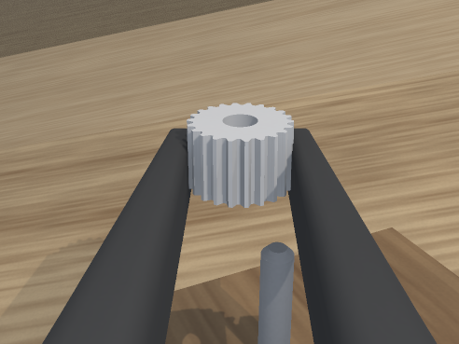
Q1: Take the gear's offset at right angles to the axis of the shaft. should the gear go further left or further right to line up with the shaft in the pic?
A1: further right
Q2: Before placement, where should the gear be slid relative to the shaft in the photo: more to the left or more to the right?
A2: It should be slid more to the right.
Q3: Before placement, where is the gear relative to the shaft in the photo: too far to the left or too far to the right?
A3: It's too far to the left.
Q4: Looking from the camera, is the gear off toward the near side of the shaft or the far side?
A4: Far side
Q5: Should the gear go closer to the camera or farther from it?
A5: Closer
